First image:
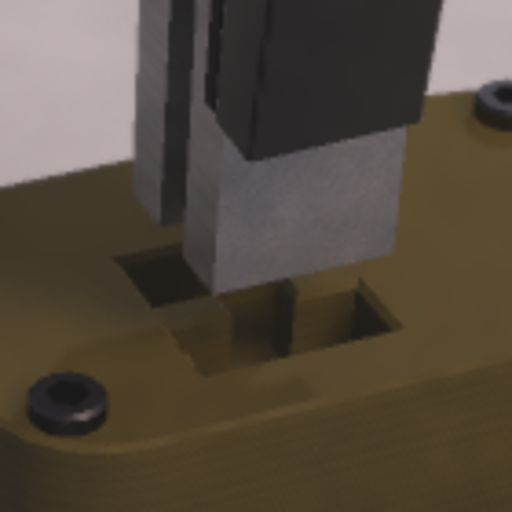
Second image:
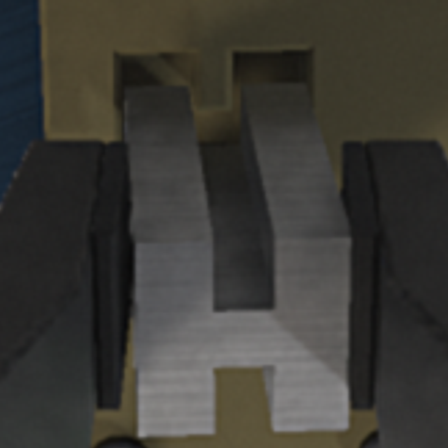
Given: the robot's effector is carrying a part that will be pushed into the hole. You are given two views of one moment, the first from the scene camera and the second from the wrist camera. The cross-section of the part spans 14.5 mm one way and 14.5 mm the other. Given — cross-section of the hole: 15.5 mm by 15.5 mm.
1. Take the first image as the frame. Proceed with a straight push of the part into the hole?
Yes. It's lined up and straight, so push it straight in.
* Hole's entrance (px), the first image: (255, 292)
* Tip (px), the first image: (260, 222)
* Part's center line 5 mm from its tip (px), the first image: (264, 164)
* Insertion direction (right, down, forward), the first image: [0.00, 0.77, 0.64]
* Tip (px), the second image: (215, 169)
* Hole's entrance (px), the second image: (214, 142)
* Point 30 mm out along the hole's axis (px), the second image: (240, 294)
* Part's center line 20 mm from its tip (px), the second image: (232, 271)
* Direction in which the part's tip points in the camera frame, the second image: [-0.07, -0.41, 0.91]
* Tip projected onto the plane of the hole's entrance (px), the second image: (210, 140)
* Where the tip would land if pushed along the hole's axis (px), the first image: (255, 295)
